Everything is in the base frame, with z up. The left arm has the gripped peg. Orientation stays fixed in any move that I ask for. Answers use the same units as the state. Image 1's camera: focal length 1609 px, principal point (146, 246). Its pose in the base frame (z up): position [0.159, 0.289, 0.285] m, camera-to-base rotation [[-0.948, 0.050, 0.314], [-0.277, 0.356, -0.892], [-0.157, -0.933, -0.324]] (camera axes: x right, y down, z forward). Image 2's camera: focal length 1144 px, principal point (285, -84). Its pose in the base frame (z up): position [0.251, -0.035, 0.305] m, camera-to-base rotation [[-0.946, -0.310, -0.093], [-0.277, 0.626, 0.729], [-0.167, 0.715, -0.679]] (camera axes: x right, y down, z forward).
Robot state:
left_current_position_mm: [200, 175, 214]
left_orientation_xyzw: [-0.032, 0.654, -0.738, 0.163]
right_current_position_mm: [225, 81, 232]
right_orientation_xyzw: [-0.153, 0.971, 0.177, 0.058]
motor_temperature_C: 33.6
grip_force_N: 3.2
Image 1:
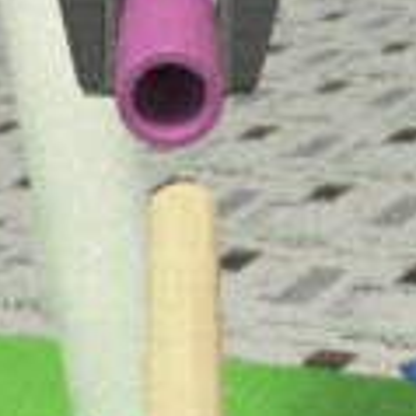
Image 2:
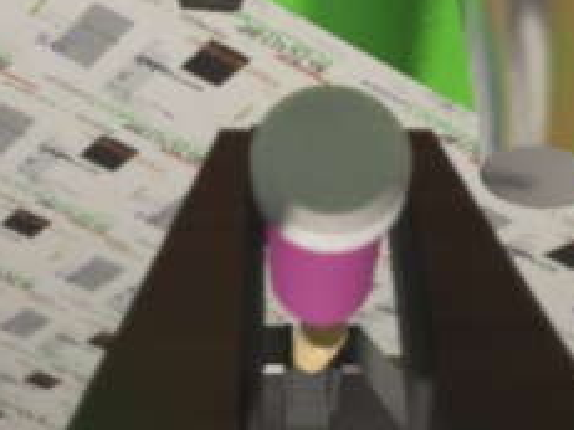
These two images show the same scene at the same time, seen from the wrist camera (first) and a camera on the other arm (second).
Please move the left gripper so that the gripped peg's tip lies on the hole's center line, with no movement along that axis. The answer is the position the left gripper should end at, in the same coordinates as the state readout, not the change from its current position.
[201, 175, 215]
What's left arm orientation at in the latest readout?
[-0.032, 0.654, -0.738, 0.163]
